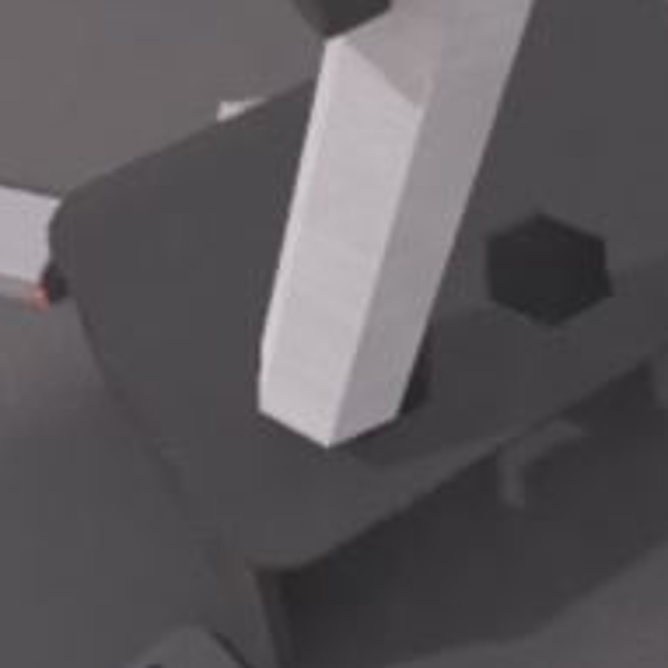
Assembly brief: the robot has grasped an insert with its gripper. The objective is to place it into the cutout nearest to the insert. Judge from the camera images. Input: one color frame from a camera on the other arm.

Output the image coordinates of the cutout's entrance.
(363, 368)

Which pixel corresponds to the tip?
(328, 381)

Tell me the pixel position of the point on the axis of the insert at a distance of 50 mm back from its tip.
(391, 146)

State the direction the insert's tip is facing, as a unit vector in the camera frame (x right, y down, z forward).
[-0.26, 0.69, 0.67]

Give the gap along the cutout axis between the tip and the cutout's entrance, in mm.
9.5 mm

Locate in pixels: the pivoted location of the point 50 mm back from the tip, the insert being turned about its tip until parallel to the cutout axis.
(303, 175)

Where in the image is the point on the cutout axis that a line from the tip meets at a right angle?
(361, 336)

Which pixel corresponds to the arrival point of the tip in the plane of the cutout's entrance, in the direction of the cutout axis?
(331, 412)

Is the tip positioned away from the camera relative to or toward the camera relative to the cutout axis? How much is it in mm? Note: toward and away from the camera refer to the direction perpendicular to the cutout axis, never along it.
Toward, 6.9 mm

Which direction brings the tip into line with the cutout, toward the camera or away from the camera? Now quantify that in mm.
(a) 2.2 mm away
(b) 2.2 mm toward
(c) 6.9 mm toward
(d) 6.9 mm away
d

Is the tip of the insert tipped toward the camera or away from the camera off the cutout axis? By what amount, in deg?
Toward, 5°
